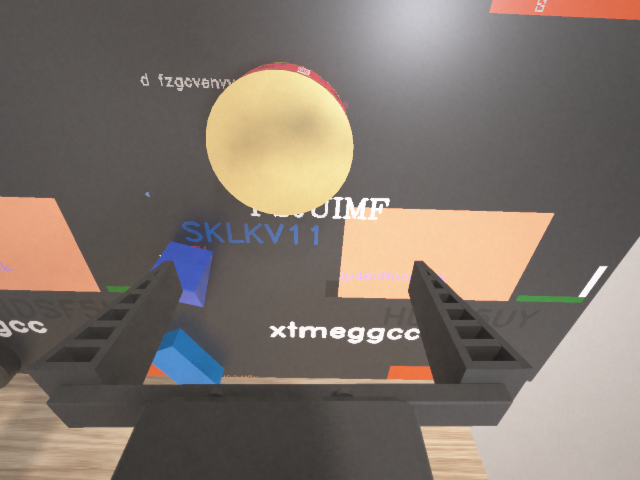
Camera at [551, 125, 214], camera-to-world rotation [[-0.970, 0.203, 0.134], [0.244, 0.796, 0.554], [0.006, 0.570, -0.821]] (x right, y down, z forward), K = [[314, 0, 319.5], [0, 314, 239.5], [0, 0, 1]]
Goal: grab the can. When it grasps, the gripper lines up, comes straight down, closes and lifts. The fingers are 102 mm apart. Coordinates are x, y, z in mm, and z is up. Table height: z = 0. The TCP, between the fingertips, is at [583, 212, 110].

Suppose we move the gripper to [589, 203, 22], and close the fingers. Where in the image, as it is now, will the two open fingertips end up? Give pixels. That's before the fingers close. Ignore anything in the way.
[212, 178] and [368, 178]

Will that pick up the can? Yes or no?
Yes

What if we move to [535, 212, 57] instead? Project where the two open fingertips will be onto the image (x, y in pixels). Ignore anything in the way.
[292, 196] and [475, 196]

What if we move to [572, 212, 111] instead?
[200, 273] and [437, 273]
